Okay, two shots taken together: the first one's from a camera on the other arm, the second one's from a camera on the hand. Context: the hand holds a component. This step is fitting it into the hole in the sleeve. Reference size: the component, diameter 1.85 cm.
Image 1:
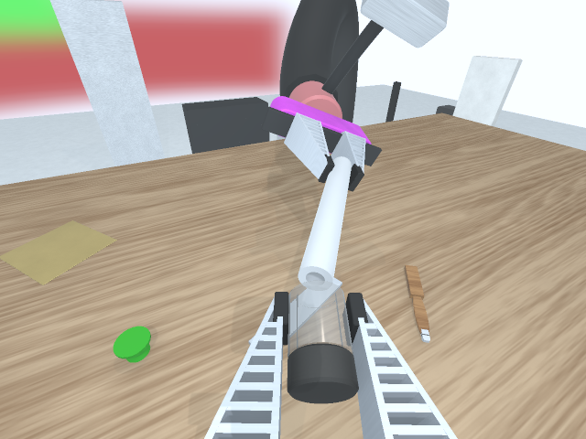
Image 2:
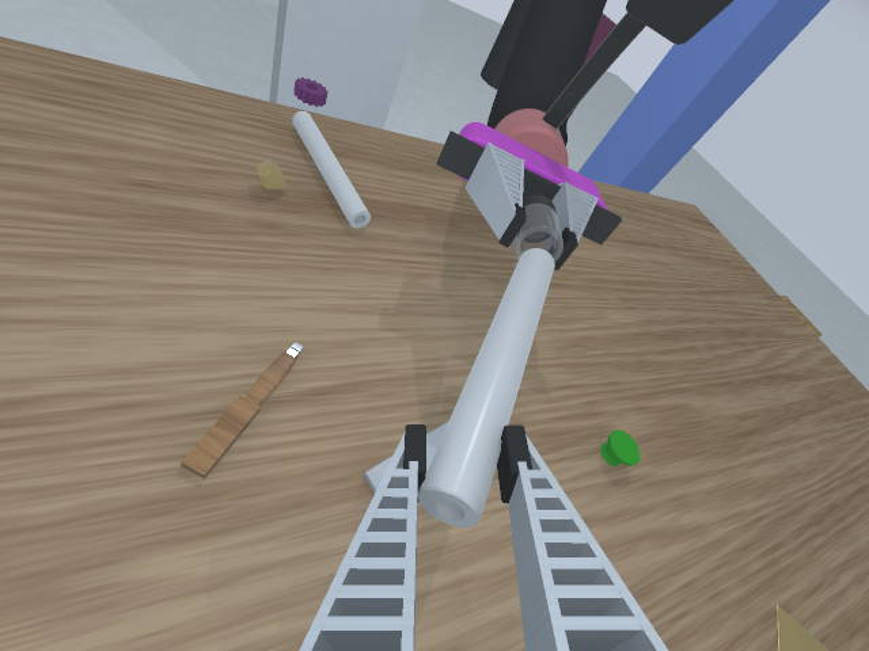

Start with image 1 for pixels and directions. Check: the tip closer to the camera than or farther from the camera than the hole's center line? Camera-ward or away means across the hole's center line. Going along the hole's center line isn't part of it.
Farther
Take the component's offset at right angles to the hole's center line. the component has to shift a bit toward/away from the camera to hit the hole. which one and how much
toward, 3 mm
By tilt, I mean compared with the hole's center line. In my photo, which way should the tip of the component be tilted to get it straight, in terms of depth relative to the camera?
Away from the camera
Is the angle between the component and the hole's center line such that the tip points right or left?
Left
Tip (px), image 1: (315, 279)
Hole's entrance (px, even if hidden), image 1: (316, 296)
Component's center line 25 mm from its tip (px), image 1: (322, 247)
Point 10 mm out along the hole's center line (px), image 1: (315, 279)
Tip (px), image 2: (536, 264)
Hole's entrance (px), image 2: (538, 248)
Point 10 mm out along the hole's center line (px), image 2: (539, 258)
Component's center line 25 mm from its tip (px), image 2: (527, 289)
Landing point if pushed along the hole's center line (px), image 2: (535, 252)
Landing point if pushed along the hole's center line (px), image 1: (316, 299)
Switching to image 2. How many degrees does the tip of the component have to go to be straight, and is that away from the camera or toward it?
5°, toward the camera
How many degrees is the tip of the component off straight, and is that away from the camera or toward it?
5°, away from the camera
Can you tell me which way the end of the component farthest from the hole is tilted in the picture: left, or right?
Left
